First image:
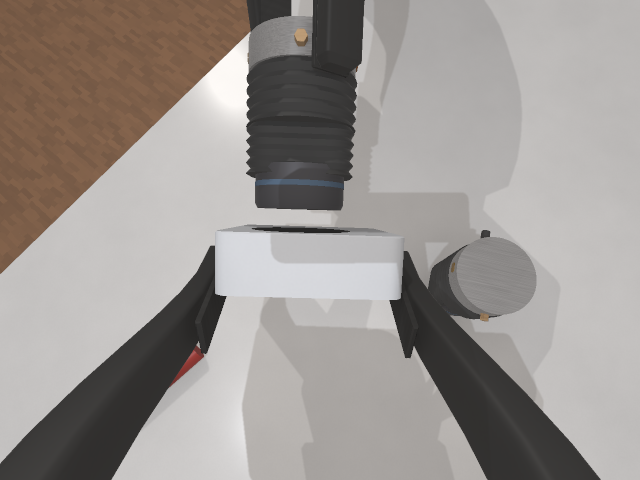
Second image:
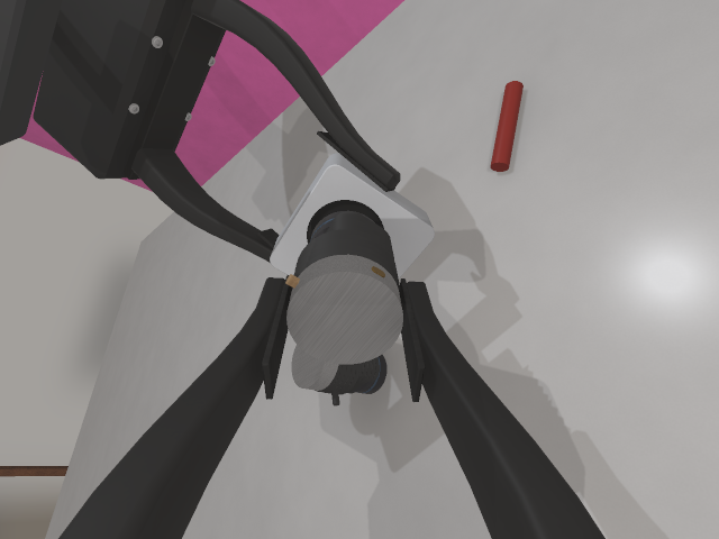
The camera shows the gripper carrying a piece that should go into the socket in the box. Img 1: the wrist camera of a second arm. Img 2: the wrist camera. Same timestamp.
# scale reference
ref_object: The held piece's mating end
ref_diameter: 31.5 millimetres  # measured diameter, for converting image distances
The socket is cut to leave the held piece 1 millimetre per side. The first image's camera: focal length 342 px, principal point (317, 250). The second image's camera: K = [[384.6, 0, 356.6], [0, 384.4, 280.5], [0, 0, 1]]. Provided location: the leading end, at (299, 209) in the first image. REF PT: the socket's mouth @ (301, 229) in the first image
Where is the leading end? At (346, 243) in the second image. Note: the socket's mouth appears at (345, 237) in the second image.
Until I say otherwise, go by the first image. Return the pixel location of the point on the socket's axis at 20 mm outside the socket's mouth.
(302, 173)

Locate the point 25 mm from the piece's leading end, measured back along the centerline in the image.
(301, 137)

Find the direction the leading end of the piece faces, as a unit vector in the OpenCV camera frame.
[-0.03, 0.99, 0.11]

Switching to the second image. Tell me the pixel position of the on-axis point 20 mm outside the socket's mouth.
(345, 258)

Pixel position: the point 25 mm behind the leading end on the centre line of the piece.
(346, 272)

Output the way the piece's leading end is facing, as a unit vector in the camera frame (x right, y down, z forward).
[-0.01, -0.53, 0.85]

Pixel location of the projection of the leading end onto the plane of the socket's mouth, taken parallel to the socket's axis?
(347, 236)

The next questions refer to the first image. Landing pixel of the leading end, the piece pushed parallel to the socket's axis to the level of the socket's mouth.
(298, 229)

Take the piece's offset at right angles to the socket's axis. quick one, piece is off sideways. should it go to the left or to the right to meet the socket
to the right

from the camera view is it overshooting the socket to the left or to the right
to the left
